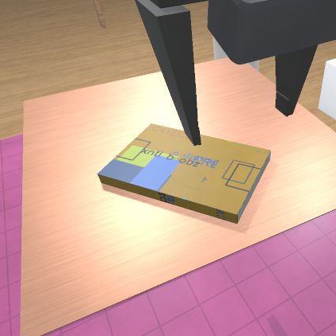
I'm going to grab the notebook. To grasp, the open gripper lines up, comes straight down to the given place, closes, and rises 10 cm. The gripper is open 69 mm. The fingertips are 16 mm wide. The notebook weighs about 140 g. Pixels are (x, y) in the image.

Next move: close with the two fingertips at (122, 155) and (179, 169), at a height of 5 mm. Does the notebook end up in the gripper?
No.
